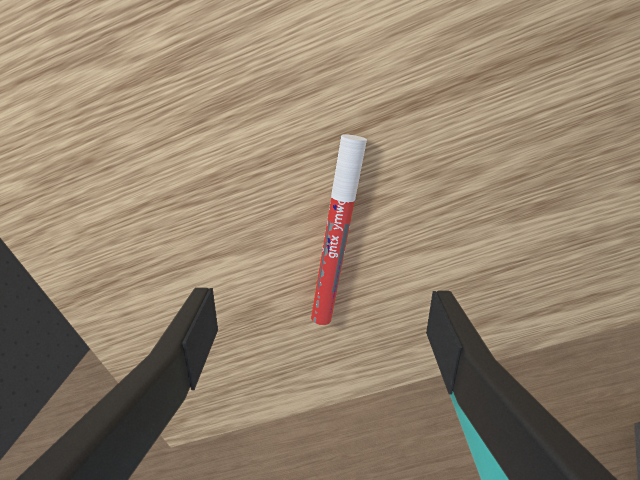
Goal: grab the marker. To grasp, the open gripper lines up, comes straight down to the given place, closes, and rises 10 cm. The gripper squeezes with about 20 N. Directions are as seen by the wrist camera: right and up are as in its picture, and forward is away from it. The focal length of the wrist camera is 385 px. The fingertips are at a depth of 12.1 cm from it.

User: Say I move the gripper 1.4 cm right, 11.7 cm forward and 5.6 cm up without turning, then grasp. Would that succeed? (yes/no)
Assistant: no
